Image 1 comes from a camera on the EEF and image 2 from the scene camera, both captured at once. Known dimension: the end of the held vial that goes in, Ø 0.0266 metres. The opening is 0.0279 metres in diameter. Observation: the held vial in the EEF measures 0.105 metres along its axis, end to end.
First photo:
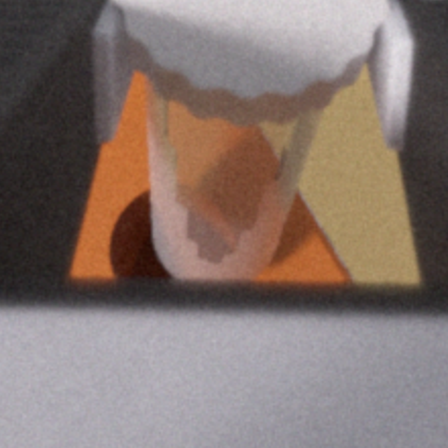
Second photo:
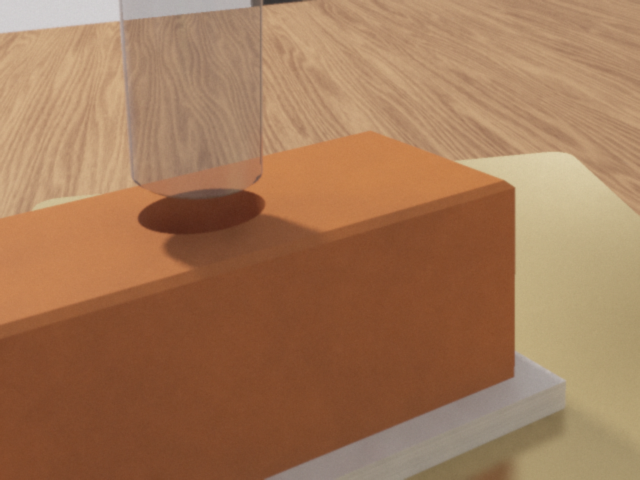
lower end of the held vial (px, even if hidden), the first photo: (216, 228)
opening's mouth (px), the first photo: (172, 246)
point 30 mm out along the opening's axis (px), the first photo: (162, 220)
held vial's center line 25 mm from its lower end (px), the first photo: (221, 189)
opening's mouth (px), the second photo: (201, 209)
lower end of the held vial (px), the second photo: (197, 175)
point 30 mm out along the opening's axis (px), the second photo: (183, 73)
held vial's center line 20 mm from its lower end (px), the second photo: (194, 79)
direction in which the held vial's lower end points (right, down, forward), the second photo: [-0.03, 0.90, 0.44]
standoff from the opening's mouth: 1.10 cm
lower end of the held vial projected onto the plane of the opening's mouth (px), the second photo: (204, 225)
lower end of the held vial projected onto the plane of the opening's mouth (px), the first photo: (217, 237)
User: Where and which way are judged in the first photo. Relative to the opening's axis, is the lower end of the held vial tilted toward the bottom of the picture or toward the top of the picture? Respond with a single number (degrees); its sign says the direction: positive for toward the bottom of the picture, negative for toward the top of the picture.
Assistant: 6
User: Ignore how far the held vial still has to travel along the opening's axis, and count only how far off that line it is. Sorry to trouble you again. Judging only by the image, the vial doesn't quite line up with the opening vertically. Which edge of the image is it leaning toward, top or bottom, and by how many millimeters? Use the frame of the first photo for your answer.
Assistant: Top, 2.0 mm
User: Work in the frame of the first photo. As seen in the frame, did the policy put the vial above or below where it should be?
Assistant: Above
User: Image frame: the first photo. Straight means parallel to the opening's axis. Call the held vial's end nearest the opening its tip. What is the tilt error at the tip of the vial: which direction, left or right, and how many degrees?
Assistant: Left, 4°
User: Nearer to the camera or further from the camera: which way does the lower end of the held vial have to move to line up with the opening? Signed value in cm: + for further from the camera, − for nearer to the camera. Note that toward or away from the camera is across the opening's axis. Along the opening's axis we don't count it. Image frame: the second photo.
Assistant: 1.00
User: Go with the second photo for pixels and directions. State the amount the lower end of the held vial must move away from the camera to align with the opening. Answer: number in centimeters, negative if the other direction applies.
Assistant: 1.00
